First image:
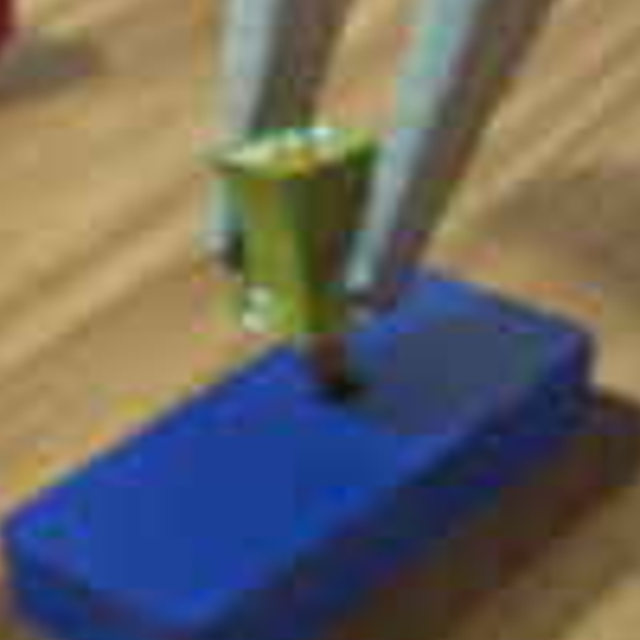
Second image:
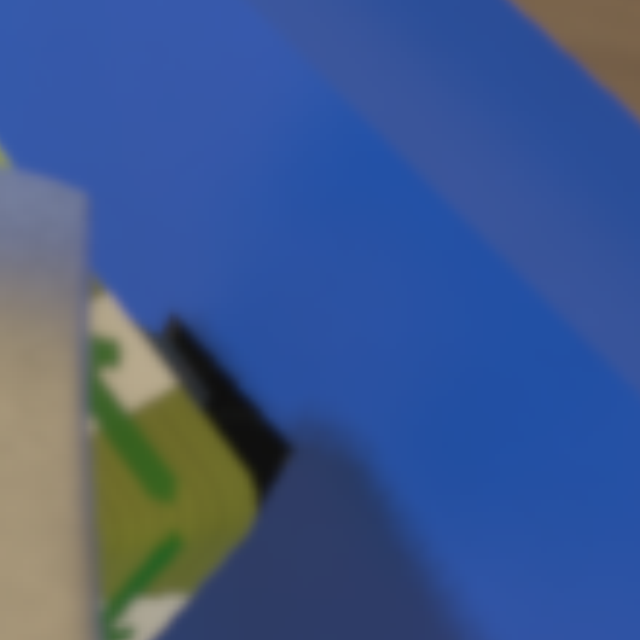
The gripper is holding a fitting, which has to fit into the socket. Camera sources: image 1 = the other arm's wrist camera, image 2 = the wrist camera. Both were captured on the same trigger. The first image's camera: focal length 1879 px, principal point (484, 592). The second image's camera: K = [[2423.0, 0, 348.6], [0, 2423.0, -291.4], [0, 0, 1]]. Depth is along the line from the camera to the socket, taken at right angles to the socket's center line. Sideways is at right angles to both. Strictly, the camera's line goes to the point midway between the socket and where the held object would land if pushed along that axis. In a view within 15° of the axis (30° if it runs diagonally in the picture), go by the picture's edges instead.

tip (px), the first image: (325, 385)
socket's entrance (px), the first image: (341, 389)
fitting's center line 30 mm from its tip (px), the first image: (297, 172)
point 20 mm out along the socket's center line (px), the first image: (330, 258)
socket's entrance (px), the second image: (205, 427)
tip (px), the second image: (174, 380)
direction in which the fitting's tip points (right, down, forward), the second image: [0.53, 0.00, 0.85]
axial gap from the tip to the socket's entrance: 1.0 mm
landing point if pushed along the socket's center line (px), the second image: (191, 373)
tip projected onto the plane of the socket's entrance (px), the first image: (326, 391)
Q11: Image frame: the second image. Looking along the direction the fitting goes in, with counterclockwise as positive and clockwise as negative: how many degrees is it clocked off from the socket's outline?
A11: -7°
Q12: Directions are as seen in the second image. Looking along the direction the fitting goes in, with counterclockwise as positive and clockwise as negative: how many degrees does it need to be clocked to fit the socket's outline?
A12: 7°
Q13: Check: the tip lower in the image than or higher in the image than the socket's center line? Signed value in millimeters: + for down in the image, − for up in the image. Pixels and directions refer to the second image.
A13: -2.1
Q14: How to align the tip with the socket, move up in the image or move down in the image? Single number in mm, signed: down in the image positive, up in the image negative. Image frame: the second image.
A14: 2.1
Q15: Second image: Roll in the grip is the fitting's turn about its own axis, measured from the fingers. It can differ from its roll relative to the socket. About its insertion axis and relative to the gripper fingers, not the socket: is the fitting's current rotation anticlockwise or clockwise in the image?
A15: clockwise
